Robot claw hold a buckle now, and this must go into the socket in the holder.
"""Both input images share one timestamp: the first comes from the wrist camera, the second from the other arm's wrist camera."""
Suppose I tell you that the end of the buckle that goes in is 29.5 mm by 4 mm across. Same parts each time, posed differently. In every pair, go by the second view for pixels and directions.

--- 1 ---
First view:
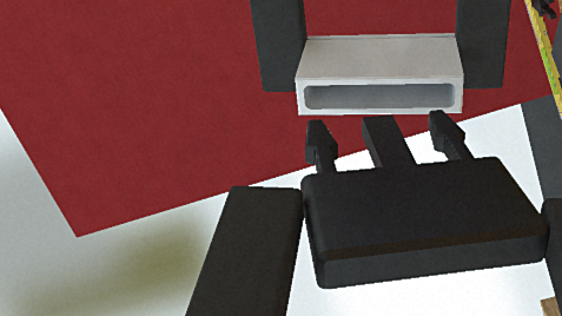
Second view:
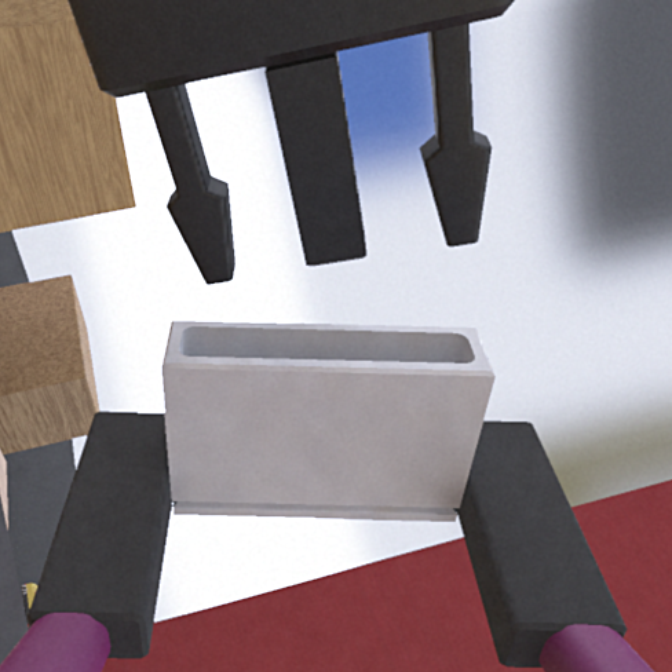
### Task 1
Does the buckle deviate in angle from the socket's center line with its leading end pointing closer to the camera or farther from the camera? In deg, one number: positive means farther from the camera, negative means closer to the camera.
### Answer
2.4
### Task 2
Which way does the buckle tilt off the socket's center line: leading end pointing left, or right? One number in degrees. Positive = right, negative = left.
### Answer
13.6
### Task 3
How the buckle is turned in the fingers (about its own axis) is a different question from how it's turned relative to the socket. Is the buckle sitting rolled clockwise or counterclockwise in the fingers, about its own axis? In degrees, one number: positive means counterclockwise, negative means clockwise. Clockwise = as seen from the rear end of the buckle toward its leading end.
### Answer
0.2
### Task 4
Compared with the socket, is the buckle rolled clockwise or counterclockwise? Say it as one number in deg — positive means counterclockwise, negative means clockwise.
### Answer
-3.2
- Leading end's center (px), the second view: (336, 254)

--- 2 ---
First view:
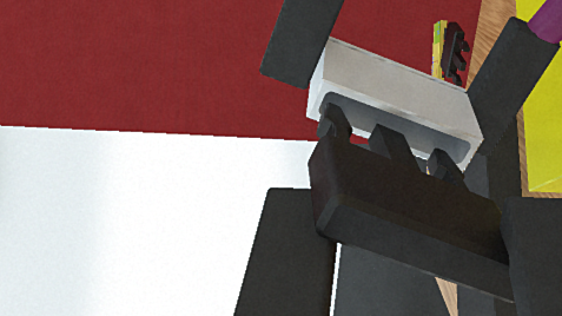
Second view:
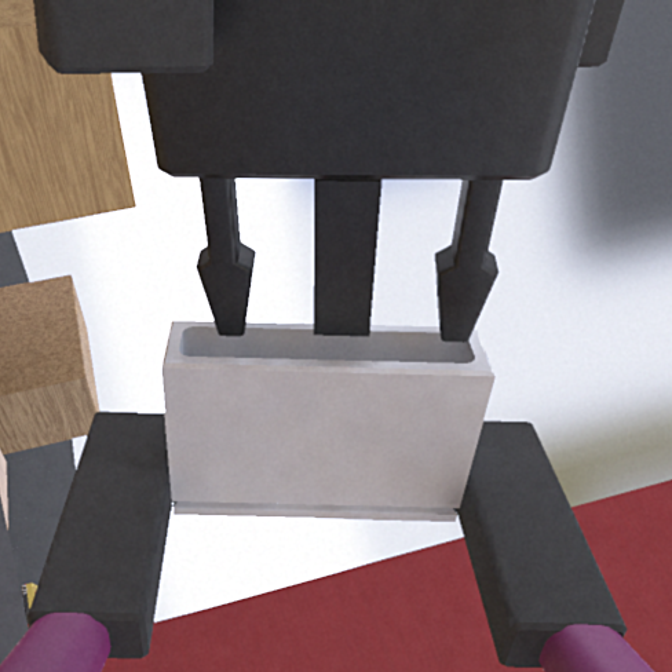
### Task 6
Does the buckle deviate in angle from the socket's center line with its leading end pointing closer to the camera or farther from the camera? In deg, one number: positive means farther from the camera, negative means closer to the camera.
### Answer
8.5
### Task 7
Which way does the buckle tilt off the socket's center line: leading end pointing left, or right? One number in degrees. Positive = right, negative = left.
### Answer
2.8
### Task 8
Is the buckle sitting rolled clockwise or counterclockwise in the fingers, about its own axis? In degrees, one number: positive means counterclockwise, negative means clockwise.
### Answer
-25.7
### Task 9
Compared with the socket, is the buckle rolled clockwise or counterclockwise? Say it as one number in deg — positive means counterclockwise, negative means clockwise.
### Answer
-4.4
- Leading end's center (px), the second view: (341, 326)
